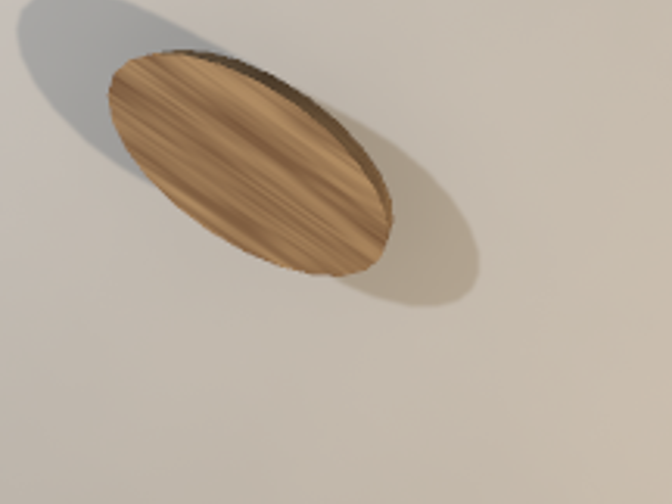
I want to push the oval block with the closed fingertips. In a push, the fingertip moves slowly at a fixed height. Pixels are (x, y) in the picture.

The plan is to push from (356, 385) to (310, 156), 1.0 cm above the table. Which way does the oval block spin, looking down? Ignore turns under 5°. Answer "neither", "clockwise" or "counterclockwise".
counterclockwise
